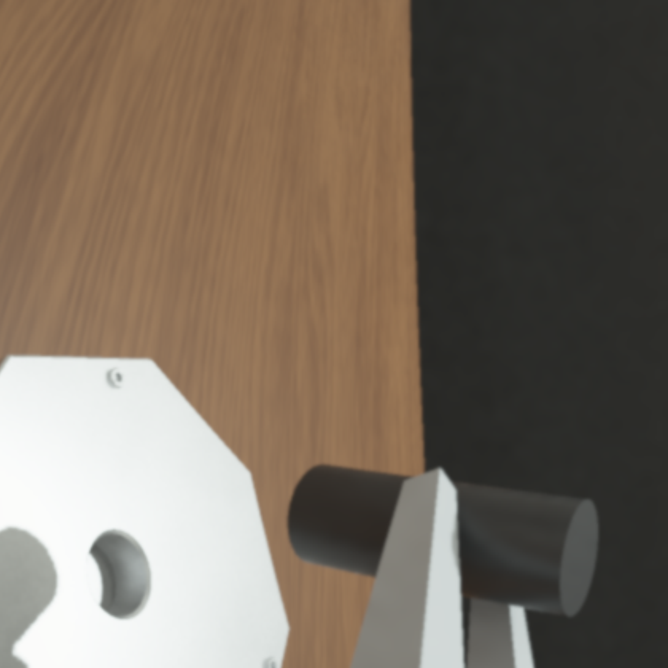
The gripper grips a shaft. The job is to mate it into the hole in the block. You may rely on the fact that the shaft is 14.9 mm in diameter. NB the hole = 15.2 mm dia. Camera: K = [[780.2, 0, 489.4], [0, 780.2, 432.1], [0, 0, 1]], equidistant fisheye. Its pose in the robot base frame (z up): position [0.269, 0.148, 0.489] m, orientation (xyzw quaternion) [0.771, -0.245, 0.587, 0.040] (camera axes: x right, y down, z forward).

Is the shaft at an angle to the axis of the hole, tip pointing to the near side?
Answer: no

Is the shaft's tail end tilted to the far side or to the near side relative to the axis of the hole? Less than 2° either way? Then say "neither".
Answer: near side

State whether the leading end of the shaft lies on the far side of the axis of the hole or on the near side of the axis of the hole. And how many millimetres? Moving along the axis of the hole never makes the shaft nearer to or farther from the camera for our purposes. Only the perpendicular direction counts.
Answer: 0 mm

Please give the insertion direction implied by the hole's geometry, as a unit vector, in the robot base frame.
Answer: [0.00, 0.00, -1.00]

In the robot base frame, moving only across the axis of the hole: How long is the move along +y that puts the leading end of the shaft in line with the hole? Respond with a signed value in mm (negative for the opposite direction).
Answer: -3

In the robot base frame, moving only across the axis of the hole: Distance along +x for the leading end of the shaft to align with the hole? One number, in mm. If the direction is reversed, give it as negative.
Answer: -1

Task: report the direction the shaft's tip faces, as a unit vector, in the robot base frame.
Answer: [0.23, 0.24, -0.94]

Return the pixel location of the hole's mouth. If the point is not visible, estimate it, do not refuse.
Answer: [120, 574]

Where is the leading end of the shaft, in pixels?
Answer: [318, 513]

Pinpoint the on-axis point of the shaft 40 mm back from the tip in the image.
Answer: [577, 557]

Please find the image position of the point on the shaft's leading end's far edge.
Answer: [347, 510]

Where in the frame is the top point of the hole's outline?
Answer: [111, 532]

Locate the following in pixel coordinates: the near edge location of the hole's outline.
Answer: [90, 580]

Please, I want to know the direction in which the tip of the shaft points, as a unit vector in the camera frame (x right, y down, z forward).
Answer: [-0.91, -0.09, 0.41]

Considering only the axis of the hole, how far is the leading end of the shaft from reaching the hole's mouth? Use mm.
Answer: 45 mm

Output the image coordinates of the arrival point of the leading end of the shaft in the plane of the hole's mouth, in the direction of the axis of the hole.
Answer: [115, 556]
